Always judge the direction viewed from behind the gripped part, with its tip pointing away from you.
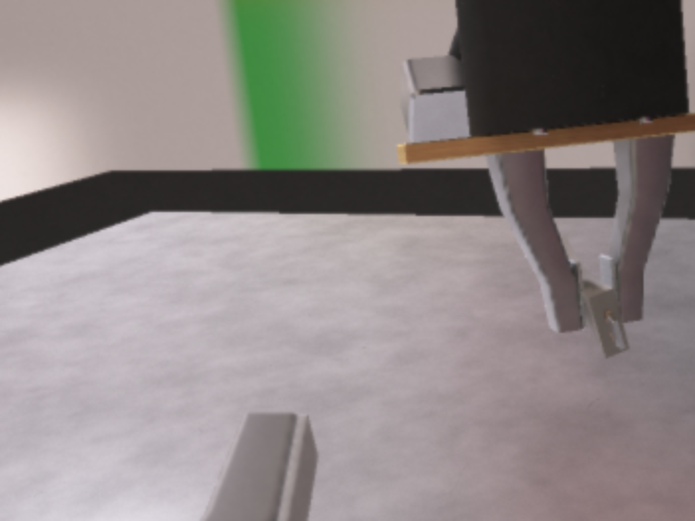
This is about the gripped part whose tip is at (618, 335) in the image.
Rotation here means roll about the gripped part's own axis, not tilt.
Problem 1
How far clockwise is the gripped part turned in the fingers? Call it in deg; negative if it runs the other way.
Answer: 15

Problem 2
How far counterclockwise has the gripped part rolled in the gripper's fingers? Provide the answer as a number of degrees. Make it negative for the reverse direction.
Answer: -15
